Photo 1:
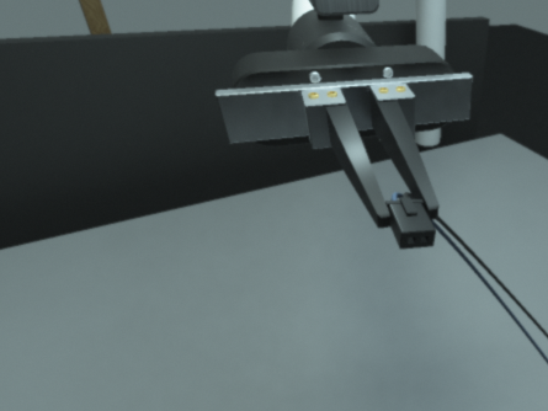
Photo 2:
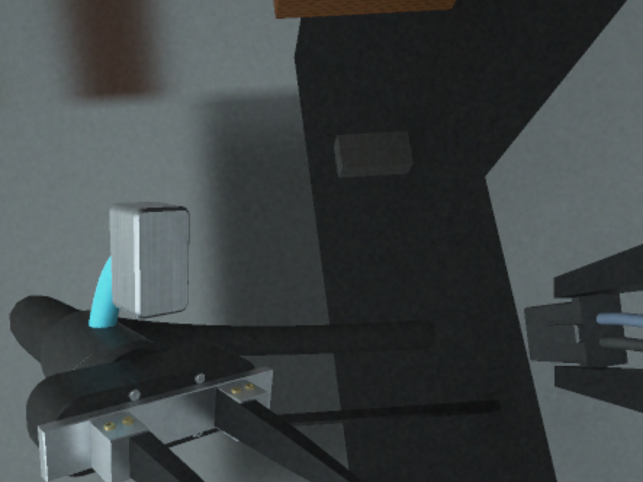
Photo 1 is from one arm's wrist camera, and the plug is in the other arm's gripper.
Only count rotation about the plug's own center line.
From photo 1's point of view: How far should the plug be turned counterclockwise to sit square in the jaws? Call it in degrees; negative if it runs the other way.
7
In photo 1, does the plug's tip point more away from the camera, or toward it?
toward
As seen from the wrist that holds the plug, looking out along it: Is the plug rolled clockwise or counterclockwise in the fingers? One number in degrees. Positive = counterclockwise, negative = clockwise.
7
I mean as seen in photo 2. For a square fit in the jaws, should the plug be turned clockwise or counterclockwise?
clockwise
